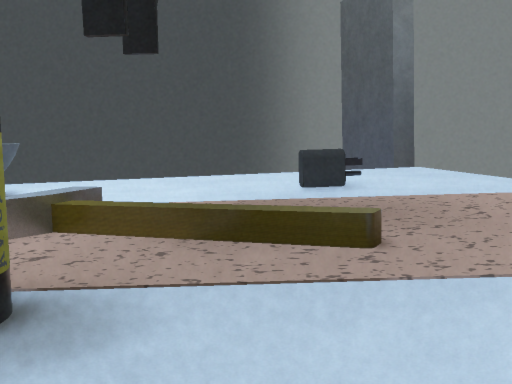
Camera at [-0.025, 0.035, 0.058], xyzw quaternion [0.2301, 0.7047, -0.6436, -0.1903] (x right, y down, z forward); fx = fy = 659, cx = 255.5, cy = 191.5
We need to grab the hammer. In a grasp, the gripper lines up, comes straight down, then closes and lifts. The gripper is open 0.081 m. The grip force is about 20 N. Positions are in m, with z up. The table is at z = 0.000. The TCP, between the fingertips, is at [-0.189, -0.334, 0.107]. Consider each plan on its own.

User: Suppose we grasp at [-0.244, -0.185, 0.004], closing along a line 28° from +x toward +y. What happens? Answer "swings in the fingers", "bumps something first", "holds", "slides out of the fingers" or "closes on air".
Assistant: swings in the fingers

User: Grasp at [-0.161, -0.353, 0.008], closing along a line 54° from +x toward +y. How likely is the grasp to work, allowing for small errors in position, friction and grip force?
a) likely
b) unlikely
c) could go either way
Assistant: a

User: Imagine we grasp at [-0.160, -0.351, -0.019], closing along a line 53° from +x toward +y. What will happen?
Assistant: A finger hits the table on the way in.

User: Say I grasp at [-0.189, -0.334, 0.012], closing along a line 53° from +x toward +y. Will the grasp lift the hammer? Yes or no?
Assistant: No

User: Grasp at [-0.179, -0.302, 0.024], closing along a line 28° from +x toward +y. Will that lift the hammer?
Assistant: No.

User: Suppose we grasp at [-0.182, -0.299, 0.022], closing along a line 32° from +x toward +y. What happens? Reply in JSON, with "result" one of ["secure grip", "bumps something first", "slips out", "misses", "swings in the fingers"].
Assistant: {"result": "misses"}

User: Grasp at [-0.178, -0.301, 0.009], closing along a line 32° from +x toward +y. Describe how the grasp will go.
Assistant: It's held firmly, and lifts cleanly.

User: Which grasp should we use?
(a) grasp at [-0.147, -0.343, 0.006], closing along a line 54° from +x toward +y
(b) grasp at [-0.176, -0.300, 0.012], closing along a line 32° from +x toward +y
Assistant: (b)
